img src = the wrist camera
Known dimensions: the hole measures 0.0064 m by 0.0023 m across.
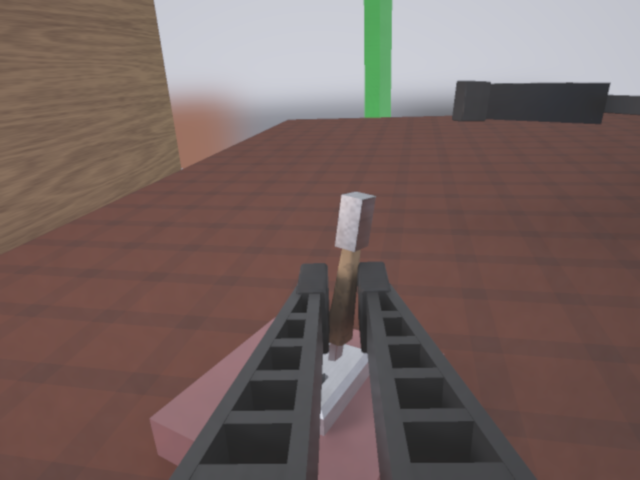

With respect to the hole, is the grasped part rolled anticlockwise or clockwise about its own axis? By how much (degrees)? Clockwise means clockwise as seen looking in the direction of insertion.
clockwise, 2°

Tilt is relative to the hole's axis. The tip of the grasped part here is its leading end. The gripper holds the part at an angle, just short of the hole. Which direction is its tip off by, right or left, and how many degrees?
Left, 9 degrees

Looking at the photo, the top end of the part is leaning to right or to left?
right

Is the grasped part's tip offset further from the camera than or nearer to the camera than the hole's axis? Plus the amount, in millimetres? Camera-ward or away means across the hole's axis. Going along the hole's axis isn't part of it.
nearer, 0.3 mm

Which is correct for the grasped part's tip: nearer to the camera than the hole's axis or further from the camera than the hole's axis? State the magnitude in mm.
nearer, 0.3 mm

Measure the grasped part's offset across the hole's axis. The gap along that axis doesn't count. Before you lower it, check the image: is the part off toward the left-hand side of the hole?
No

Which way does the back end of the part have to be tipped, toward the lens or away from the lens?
Toward the lens

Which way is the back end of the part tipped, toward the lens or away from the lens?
Away from the lens

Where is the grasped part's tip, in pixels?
(335, 357)

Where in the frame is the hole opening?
(321, 380)

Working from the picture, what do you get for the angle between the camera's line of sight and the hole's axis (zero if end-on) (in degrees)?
51°

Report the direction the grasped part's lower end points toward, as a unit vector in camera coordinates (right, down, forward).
[-0.11, 0.95, 0.30]

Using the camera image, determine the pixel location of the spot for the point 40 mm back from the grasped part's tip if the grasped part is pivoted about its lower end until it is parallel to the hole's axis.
(330, 225)

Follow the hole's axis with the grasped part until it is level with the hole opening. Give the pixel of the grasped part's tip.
(336, 380)
